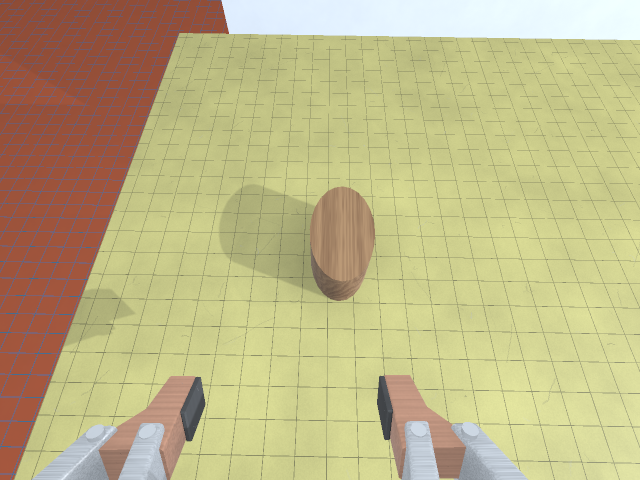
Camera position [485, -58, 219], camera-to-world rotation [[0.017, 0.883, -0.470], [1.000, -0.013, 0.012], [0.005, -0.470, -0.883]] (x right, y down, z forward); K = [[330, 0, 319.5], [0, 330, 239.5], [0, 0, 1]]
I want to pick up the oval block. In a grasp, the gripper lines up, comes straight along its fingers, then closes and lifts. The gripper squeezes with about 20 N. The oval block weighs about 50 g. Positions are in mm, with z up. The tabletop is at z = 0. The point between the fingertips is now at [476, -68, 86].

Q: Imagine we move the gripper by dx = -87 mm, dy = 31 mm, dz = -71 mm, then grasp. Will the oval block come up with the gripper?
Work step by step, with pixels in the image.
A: Open fingertips: [300, 256] and [394, 256]
Their height above the table: 14 mm
Way in: clear.
The fingers overlap it by 36 mm from their tips.
Width at the pads: 40 mm
Once gripped, the pads press on it about 5° from head-on.
Weight: about 50 g
Center of mass: [340, 243]
The pads can hold that.
Answer: Yes

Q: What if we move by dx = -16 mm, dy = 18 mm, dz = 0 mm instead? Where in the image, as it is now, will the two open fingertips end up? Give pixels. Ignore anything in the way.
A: [255, 344] and [419, 343]

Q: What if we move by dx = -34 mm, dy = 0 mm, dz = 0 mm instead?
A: [215, 301] and [369, 300]
